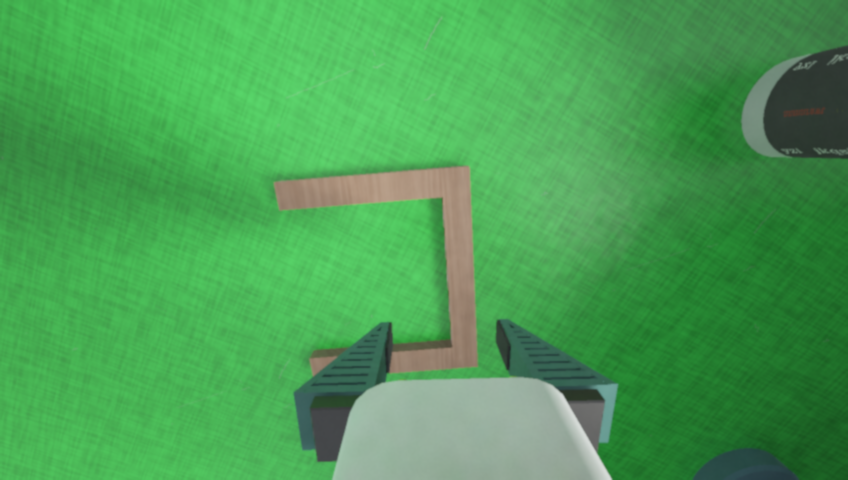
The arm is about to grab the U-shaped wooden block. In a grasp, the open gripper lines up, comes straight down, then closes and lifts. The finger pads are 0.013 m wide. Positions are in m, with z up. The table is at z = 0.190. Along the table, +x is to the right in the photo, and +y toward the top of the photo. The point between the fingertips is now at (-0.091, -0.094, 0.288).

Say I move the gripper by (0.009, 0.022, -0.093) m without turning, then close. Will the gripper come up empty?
No.

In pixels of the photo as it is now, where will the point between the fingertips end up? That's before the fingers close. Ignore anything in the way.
(448, 238)

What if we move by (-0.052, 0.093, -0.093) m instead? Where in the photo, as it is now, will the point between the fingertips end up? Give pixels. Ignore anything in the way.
(362, 140)

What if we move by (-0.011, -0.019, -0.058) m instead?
(422, 311)
